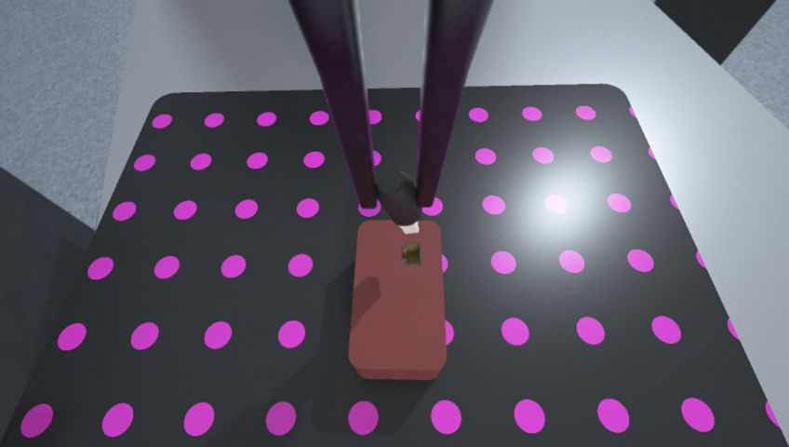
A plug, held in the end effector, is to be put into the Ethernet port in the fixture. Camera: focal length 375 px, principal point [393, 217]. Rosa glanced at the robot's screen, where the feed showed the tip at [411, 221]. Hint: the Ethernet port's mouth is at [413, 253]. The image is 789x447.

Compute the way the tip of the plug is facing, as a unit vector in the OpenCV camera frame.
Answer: [0.21, 0.33, 0.92]
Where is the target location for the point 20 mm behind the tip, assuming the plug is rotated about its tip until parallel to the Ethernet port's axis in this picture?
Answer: [412, 198]
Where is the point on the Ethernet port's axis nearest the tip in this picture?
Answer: [414, 226]
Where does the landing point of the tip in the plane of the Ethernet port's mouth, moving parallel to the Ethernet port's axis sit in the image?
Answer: [410, 248]
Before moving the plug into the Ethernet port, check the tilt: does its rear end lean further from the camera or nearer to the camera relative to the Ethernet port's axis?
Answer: nearer
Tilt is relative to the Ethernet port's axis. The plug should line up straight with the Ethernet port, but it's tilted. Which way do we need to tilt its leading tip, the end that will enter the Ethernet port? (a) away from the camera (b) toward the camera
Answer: b
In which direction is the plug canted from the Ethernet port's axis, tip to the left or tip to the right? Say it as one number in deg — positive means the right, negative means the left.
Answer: 10
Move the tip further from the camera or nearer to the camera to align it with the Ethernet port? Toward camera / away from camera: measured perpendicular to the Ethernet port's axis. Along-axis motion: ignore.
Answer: nearer
